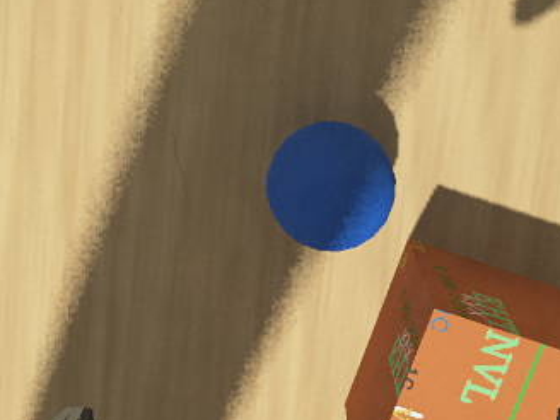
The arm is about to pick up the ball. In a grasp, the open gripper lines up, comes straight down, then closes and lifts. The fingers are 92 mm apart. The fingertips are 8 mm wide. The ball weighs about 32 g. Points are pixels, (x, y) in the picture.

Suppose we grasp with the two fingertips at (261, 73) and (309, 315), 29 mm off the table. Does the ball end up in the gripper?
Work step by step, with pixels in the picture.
Way in: clear.
The fingers overlap it by 14 mm from their tips.
They meet a corner or a slope.
That's too steep for friction to hold.
Answer: No
